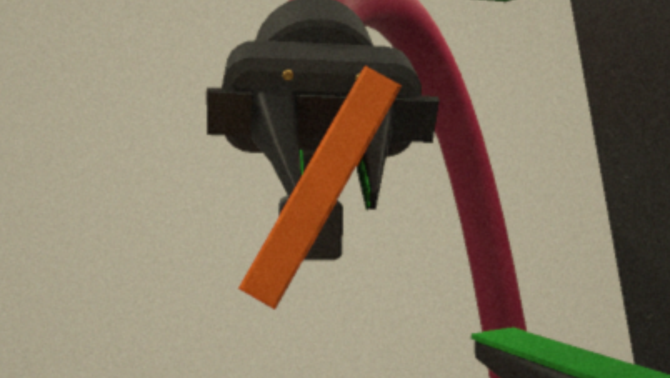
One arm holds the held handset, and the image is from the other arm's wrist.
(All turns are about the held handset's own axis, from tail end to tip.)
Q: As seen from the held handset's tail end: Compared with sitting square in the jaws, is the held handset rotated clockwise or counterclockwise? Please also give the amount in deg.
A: 28° counterclockwise

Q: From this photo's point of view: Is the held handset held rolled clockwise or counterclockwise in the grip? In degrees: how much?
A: 28° clockwise
